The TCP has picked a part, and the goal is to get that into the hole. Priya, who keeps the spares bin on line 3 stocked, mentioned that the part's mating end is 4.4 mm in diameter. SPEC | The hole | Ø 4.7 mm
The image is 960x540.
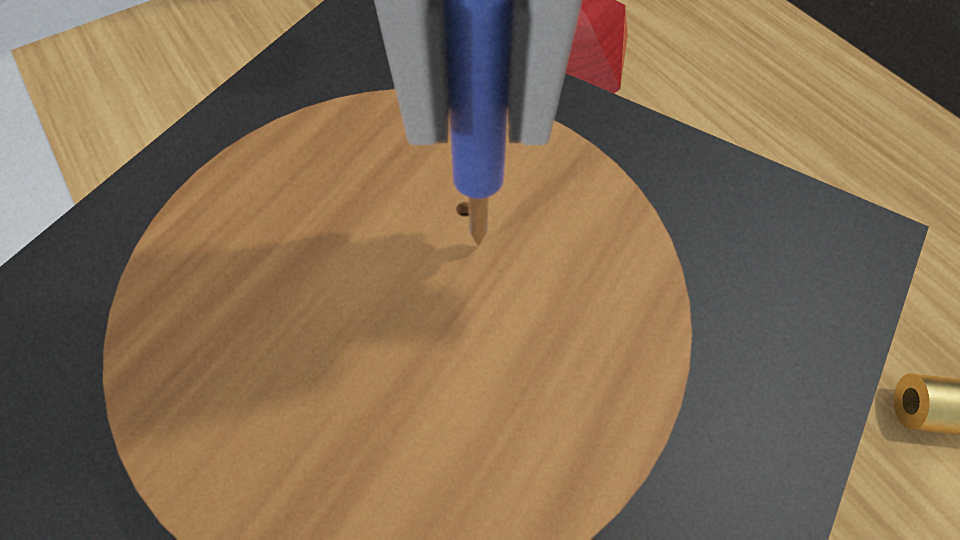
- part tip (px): (478, 244)
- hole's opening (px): (464, 209)
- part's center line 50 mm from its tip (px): (478, 87)
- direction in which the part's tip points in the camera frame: [0.00, 0.51, 0.86]
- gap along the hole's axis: 1 mm
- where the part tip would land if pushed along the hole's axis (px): (478, 247)

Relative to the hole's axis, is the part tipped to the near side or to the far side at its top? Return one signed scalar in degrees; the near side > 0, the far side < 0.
0

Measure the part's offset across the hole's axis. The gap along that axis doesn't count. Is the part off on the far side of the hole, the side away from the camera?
No

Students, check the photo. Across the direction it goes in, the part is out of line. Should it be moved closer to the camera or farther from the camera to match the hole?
Farther

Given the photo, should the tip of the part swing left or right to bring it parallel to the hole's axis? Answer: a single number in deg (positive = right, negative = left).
0
